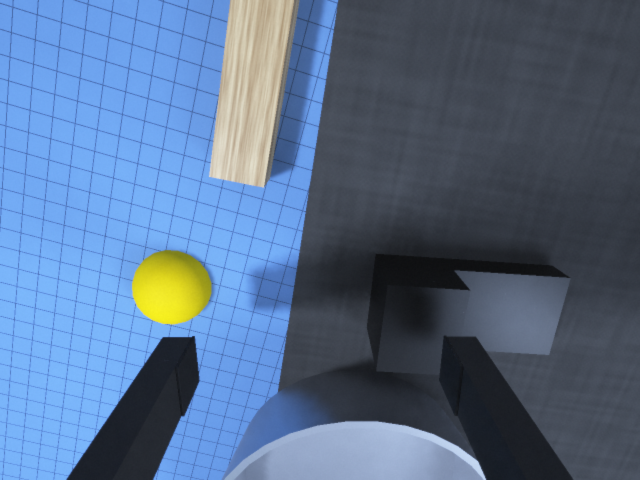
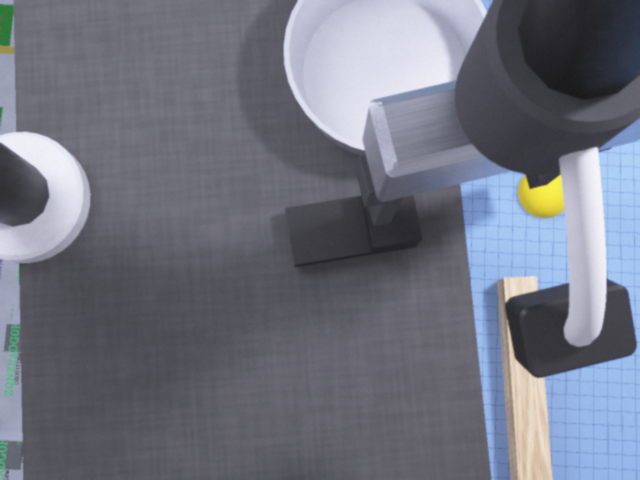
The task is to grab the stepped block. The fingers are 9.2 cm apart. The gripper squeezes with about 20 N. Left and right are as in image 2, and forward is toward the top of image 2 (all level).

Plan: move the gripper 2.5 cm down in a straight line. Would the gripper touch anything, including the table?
Yes
